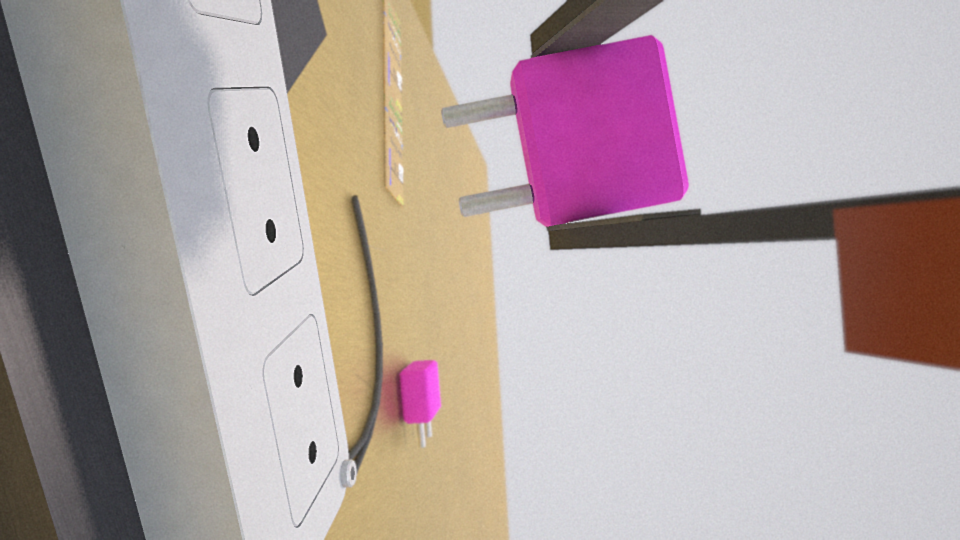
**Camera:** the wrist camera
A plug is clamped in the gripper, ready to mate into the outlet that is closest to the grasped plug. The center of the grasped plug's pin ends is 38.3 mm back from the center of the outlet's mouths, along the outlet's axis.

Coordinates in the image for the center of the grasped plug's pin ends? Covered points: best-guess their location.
(451, 163)

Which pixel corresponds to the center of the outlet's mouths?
(262, 185)

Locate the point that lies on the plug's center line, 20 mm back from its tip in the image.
(544, 144)

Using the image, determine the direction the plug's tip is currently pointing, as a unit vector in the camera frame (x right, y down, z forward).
[-0.98, 0.19, 0.00]

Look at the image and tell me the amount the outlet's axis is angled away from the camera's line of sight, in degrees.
65.4

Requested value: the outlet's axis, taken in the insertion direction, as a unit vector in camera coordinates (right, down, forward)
[-0.99, 0.07, 0.12]

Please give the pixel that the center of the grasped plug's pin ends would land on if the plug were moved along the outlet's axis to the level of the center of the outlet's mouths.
(277, 179)

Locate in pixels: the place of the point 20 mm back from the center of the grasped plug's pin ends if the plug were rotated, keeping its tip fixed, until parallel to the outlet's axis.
(546, 154)

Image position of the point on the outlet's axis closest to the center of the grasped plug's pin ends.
(445, 169)

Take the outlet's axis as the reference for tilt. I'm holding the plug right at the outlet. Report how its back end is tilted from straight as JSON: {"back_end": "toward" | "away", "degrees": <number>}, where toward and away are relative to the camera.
{"back_end": "away", "degrees": 7.7}

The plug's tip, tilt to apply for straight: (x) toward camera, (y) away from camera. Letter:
y

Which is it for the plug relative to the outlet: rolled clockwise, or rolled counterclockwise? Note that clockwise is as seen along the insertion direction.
Clockwise

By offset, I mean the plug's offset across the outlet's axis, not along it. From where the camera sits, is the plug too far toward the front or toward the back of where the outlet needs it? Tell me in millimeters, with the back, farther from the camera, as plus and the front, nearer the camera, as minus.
+8 mm

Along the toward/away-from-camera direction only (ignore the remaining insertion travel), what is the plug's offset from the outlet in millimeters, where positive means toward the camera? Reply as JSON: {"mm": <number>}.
{"mm": -8}
